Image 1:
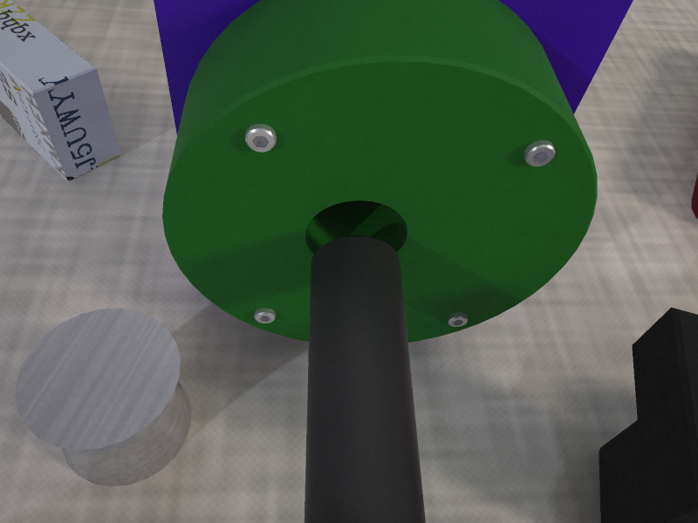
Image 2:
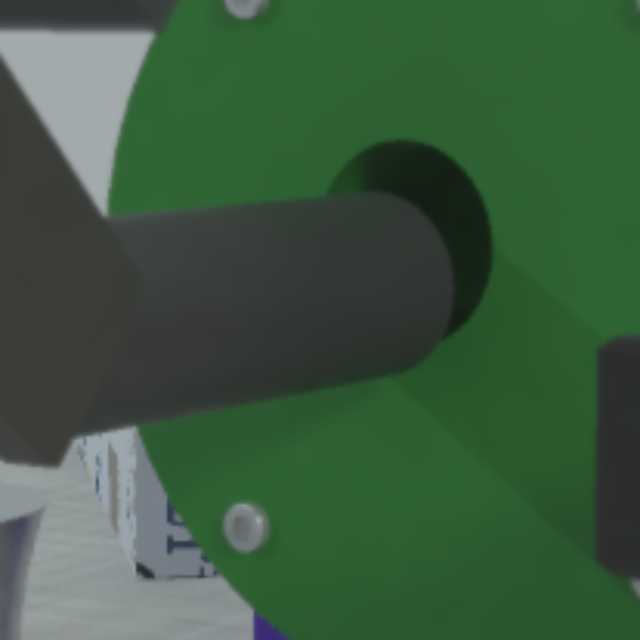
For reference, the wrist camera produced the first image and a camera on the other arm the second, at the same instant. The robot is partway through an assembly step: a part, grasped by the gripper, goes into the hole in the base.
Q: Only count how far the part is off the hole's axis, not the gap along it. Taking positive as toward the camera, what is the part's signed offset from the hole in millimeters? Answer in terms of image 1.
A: -3.8 mm
